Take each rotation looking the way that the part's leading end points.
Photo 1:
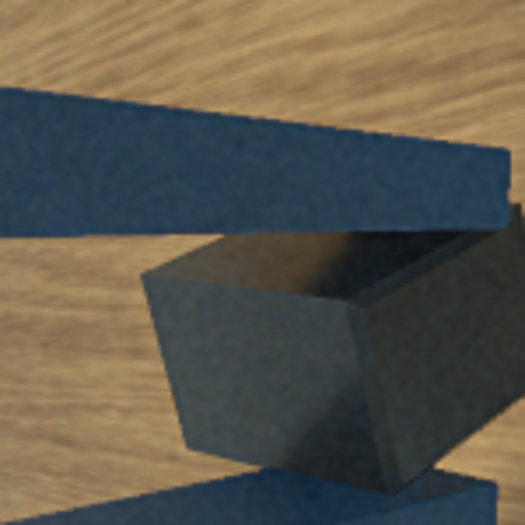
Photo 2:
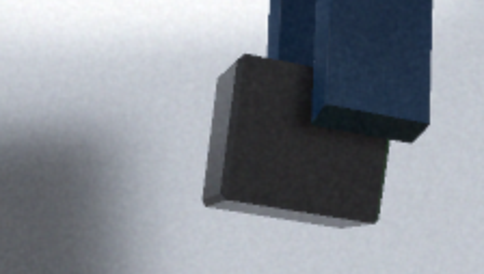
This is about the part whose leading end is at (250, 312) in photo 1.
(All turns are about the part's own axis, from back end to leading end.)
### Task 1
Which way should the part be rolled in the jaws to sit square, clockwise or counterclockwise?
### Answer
clockwise
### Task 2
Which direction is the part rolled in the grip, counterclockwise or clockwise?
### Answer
counterclockwise
